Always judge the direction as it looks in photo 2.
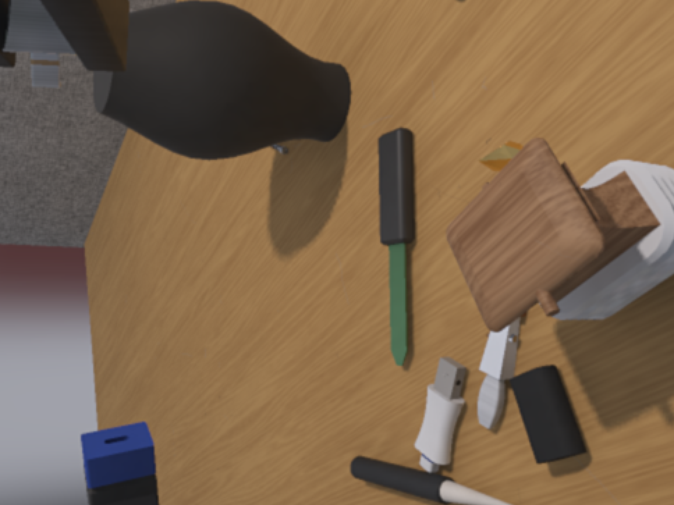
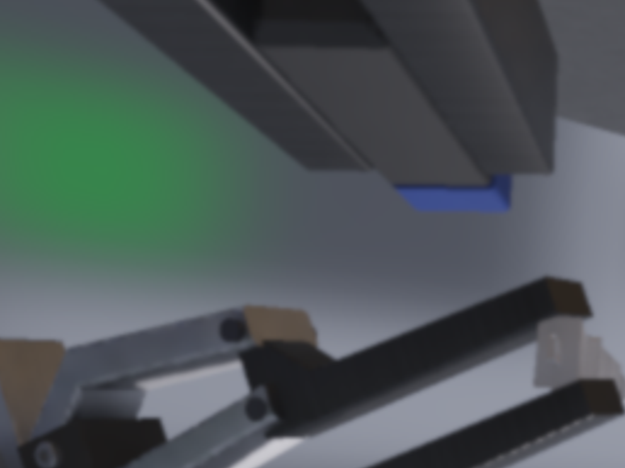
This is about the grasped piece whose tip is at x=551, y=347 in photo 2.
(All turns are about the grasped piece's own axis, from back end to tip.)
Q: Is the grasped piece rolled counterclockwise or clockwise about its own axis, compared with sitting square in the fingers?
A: Clockwise
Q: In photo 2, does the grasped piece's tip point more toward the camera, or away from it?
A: Toward
